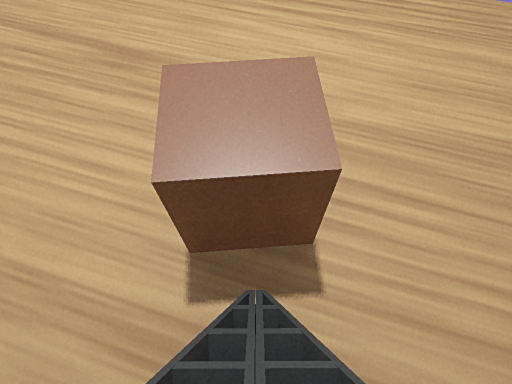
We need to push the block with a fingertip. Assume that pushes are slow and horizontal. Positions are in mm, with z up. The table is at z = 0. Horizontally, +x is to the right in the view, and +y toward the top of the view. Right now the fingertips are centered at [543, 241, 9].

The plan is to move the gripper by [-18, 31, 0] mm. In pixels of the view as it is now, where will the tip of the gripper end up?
[209, 224]

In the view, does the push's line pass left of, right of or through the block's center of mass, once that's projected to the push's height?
Left of it

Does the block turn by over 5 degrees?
Yes.

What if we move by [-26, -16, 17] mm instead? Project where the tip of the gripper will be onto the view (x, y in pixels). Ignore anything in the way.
[159, 356]

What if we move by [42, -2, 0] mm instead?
[380, 314]
